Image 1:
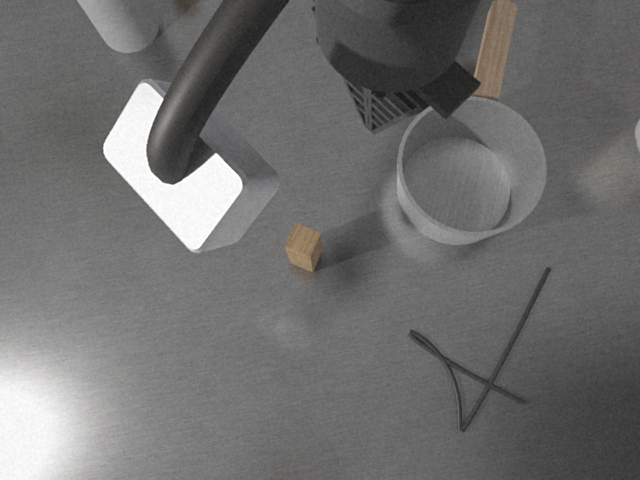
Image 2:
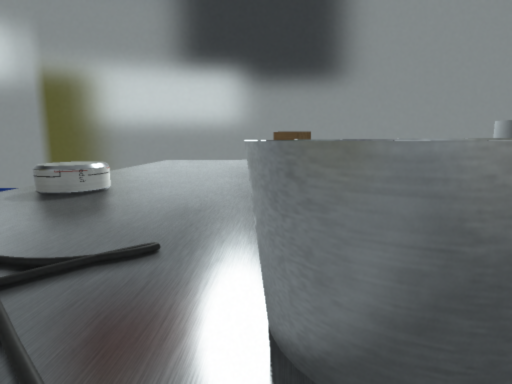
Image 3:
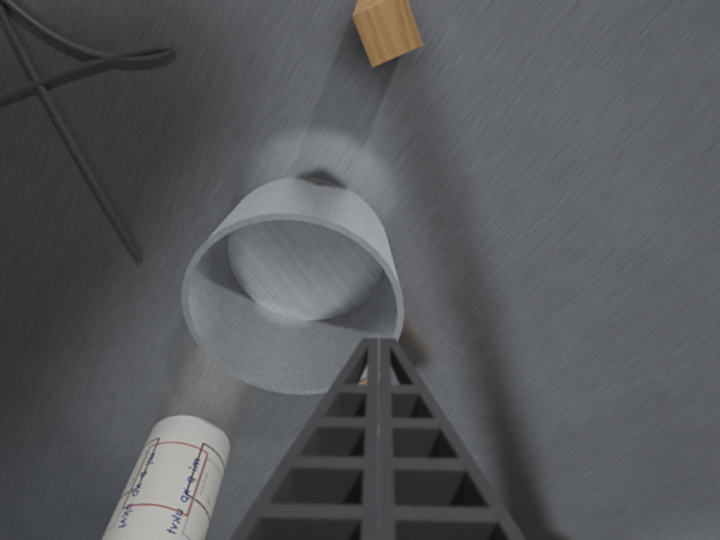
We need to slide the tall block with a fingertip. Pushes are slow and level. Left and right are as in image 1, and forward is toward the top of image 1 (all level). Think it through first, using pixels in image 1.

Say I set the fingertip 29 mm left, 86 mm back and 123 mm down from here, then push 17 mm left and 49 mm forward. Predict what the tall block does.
Center of mass: [304, 249]
Path: [323, 300] to [301, 238]
The push is 64 mm up, and the edge of the base is 15 mm past the center of mass.
Tipping takes table friction over about 0.2, and most tables have more.
Answer: It starts to tip over.
